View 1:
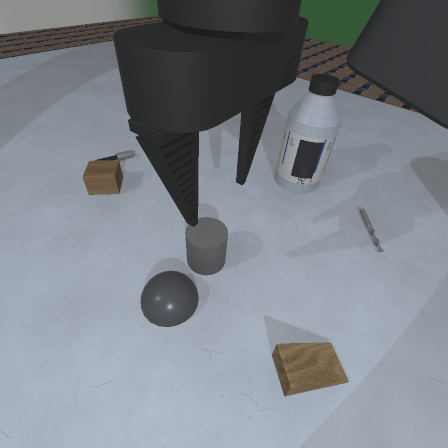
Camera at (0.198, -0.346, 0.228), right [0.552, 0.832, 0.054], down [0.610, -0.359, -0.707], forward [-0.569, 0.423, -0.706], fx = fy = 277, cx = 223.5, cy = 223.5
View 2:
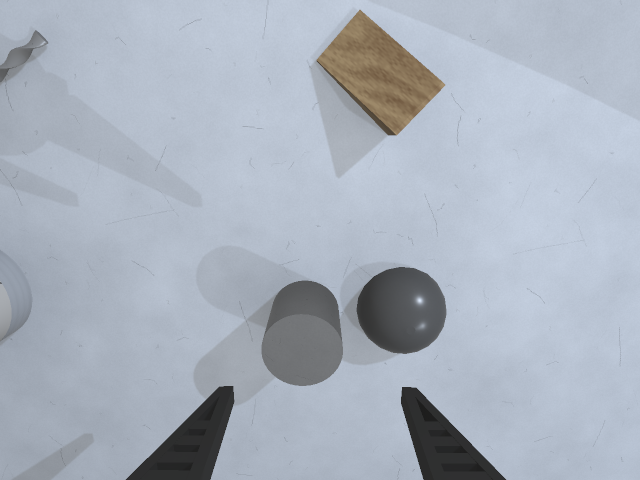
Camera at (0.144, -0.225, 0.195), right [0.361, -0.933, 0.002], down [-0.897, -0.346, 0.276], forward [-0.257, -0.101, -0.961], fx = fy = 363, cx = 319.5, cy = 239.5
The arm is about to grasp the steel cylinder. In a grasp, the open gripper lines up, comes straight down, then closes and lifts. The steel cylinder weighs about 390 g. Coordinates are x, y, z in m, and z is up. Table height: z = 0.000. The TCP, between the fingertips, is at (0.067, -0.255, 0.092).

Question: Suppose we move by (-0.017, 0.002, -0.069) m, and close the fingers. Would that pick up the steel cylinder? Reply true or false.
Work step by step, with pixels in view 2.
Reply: Open fingertips: (249, 328) and (355, 328)
Their height above the table: 0.023 m
Way in: clear.
The fingers overlap it by 0.018 m from their tips.
Width at the pads: 0.039 m
Once gripped, the pads press on it head-on.
Weight: about 390 g
Center of mass: (303, 329), 0.002 m horizontally from the middle of where it's gripped
The pads can hold that.
Answer: true

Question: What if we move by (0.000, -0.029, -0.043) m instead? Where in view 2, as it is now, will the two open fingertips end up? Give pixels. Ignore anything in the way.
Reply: (316, 348) and (439, 349)

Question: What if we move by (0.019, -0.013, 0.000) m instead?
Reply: (290, 359) and (463, 360)
